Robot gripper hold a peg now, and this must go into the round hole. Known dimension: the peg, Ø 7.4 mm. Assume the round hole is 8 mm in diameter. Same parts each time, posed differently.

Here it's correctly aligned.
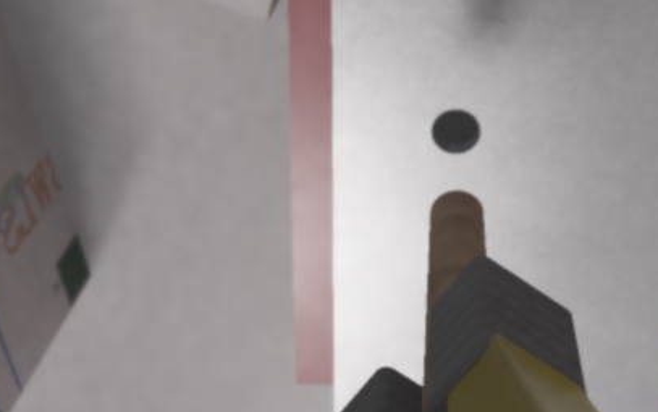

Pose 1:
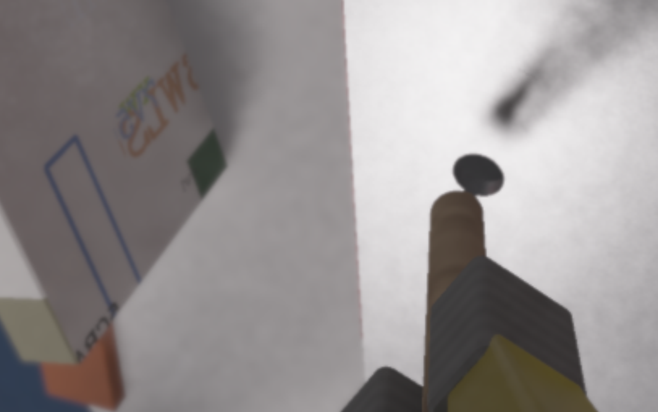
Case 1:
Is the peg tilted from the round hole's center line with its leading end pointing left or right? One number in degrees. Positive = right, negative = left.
-11
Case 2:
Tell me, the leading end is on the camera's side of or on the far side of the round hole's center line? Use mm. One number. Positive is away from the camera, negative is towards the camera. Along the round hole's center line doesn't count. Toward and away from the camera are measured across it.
-2.2
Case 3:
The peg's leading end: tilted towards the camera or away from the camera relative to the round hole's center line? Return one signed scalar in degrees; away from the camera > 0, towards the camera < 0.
16
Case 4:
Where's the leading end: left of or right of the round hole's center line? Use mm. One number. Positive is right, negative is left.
-0.8

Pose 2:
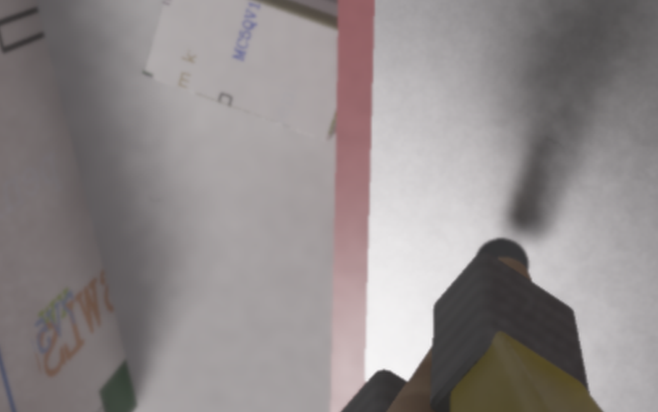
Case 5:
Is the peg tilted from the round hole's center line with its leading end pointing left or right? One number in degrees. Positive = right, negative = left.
7
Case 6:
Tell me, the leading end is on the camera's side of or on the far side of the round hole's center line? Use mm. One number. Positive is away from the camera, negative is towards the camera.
-1.2
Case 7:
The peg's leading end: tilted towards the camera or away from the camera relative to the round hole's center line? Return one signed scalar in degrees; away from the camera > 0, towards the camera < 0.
7
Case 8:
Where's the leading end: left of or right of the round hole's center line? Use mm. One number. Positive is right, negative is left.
1.0

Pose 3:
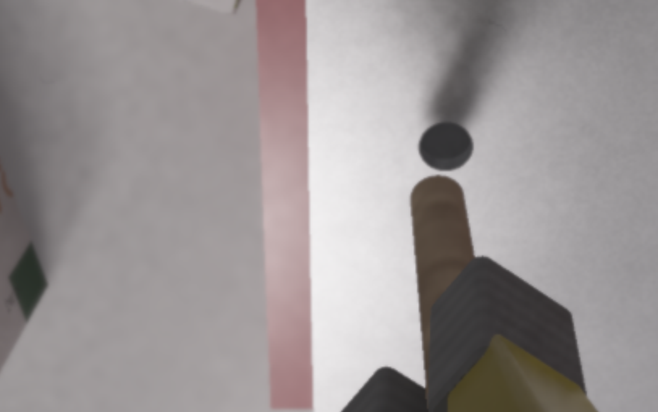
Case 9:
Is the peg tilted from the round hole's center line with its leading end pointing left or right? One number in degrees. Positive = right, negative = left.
-3
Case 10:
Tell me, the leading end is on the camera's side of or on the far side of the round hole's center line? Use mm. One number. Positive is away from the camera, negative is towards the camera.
1.9
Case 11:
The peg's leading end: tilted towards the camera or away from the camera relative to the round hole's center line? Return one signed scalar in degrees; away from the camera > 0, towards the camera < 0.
-3
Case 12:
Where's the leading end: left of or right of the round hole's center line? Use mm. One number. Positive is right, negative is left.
-1.6

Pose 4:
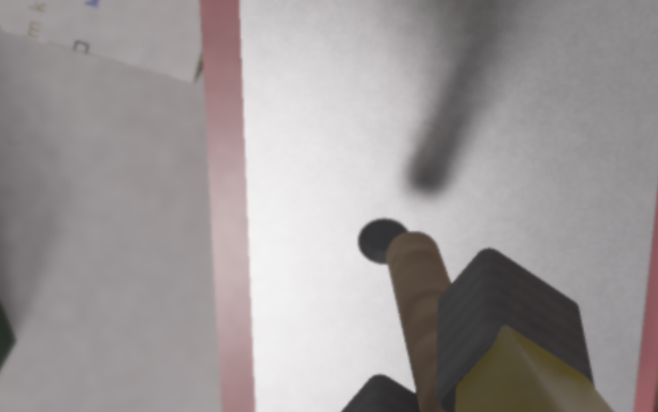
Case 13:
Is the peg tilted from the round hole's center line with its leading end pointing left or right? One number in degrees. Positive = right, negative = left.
-7
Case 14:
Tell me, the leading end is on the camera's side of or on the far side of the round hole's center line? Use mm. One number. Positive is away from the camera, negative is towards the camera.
-3.4
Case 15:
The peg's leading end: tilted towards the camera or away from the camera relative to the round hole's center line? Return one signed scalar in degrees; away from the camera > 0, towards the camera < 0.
10
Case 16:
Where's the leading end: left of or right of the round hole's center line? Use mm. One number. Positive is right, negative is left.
4.0

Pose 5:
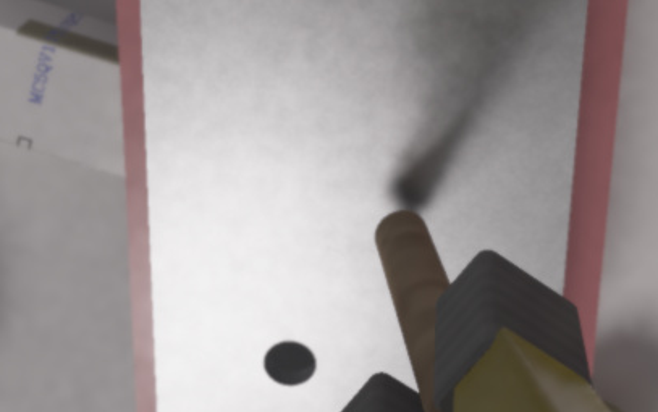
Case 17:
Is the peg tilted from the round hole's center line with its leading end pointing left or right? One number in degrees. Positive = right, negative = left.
-10
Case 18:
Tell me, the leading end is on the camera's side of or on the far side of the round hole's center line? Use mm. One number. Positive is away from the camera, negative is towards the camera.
-26.1
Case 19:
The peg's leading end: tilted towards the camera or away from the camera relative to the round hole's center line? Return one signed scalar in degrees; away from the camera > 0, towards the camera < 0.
3
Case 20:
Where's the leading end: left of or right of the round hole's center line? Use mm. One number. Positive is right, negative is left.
12.8

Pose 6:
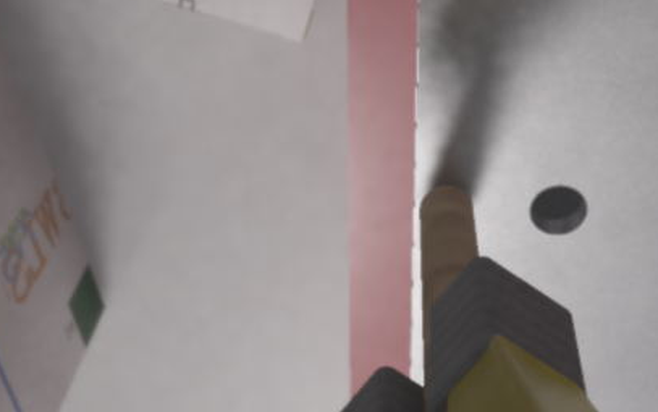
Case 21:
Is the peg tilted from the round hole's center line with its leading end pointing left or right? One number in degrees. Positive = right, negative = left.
-1
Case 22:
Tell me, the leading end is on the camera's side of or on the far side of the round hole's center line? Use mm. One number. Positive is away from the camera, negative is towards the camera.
-2.8
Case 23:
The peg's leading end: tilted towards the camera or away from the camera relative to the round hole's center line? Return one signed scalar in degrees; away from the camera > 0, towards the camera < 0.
2
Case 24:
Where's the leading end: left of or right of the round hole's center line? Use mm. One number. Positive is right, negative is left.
-15.0

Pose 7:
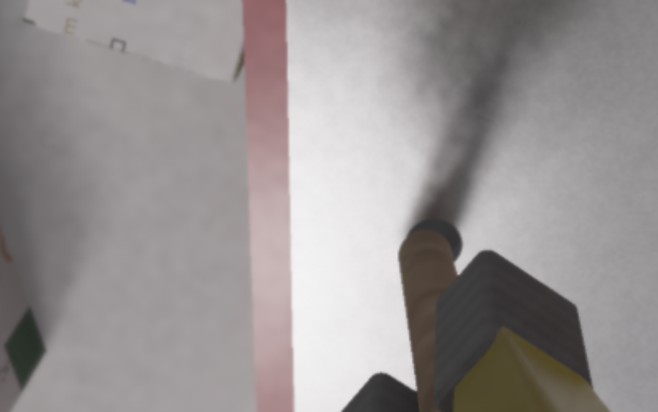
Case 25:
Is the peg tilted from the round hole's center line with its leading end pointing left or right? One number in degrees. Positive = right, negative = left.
-6
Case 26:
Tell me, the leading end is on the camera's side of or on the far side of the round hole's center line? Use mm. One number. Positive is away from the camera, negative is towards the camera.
1.1
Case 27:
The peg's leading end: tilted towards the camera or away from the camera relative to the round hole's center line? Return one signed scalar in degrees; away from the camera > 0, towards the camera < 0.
9
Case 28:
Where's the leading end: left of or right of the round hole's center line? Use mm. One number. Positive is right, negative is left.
-1.3
